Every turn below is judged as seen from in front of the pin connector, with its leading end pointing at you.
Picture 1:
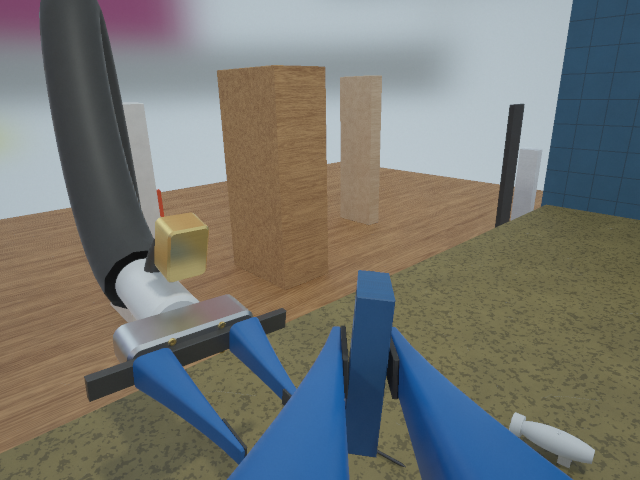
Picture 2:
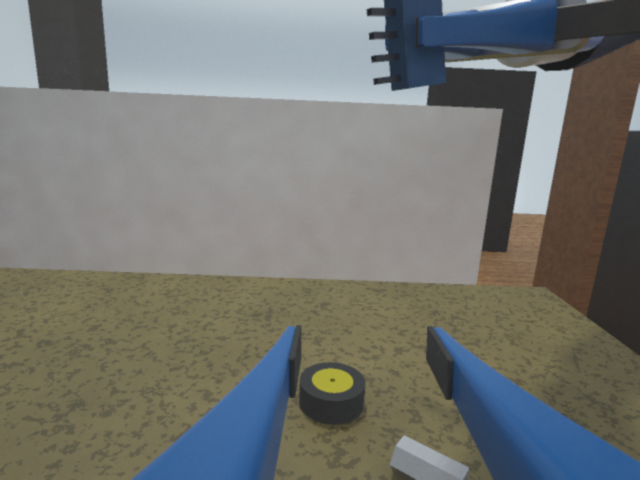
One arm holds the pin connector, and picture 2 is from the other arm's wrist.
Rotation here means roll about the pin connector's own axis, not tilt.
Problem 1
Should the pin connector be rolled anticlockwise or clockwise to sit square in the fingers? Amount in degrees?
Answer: Clockwise, 5°
